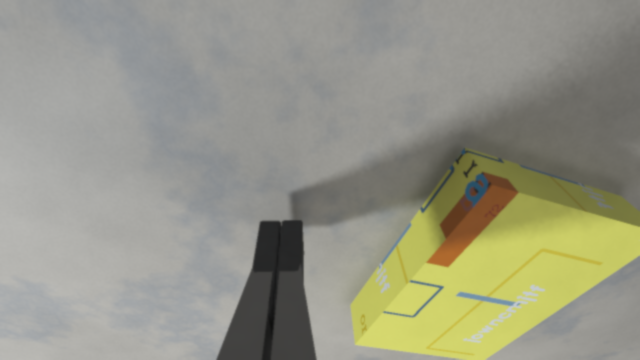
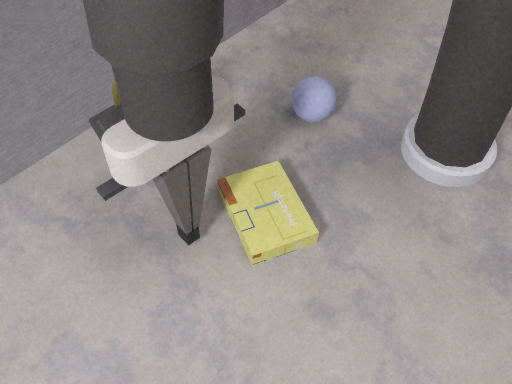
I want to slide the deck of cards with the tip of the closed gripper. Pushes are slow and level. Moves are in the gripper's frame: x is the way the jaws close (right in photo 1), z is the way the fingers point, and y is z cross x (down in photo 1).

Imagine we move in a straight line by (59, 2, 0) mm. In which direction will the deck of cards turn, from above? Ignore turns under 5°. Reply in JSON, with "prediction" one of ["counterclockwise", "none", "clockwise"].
{"prediction": "clockwise"}

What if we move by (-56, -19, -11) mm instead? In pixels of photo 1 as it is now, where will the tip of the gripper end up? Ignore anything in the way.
(46, 224)
